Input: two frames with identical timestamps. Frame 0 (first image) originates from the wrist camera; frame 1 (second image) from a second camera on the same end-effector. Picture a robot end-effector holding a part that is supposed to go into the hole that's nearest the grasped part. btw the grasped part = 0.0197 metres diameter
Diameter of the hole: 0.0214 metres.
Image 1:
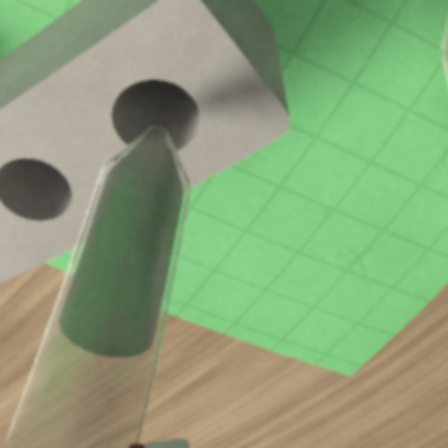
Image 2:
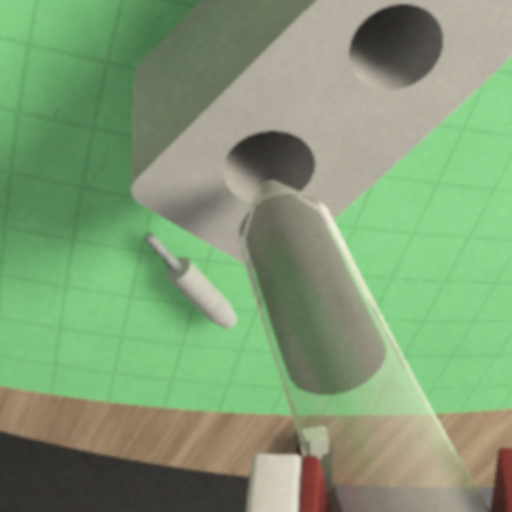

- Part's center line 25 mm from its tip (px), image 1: [138, 211]
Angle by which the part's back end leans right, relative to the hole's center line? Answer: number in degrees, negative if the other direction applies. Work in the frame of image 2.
4
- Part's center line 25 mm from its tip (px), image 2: [294, 255]
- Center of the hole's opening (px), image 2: [269, 168]
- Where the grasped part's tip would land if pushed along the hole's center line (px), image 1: [160, 117]
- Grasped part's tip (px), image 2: [269, 189]
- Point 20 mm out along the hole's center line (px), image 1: [147, 167]
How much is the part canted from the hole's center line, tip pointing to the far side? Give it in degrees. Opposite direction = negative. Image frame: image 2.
7
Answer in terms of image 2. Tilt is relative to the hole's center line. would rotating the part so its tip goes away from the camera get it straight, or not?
no
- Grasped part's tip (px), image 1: [157, 133]
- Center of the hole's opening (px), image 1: [155, 118]
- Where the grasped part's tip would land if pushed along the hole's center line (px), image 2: [264, 170]
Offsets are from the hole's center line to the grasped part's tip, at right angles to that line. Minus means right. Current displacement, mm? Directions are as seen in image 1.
-1 mm
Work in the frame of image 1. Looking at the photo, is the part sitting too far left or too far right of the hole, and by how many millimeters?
Too far right, 1 mm
